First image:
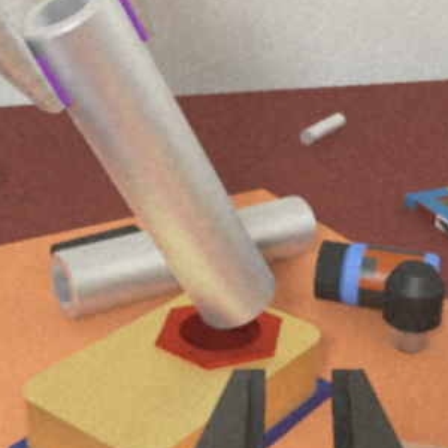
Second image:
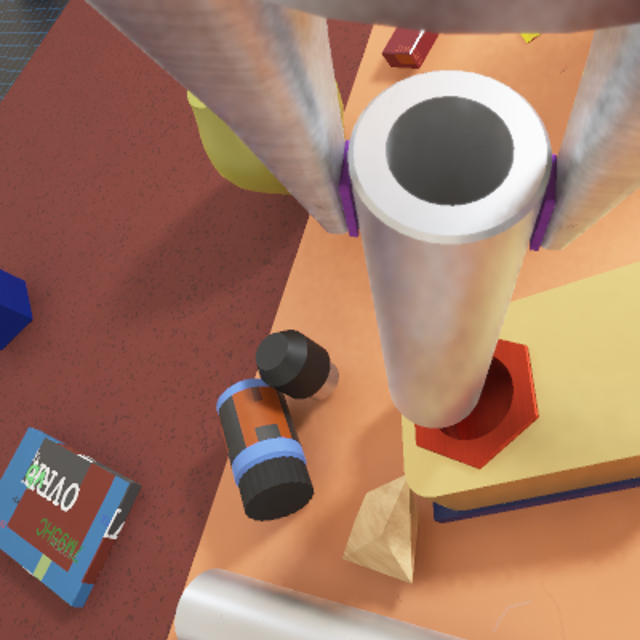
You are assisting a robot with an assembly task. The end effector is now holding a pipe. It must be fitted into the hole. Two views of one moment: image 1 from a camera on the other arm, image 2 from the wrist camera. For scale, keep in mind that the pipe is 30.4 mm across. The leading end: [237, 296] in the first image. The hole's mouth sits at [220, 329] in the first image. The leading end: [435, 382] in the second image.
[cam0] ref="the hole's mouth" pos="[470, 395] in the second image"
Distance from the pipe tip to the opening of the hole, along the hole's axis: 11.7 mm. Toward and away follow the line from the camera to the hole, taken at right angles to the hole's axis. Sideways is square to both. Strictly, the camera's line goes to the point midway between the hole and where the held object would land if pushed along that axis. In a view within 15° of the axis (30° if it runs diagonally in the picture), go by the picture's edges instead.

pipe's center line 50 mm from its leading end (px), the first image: [179, 199]
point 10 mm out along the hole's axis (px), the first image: [220, 305]
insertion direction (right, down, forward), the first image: [-0.04, 0.92, 0.38]
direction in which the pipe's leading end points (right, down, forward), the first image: [0.36, 0.72, 0.60]
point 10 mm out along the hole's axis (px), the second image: [457, 385]
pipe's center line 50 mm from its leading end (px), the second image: [438, 329]
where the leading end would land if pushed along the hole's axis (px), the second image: [450, 394]
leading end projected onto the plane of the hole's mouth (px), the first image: [237, 323]
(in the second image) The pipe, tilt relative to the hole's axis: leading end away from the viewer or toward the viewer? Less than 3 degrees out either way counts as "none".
away
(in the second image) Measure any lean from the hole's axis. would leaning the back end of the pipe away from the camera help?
yes
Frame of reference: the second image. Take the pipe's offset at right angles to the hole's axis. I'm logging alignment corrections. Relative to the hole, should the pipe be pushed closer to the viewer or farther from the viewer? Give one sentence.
It should be pushed closer to the viewer.
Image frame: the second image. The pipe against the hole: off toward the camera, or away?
away
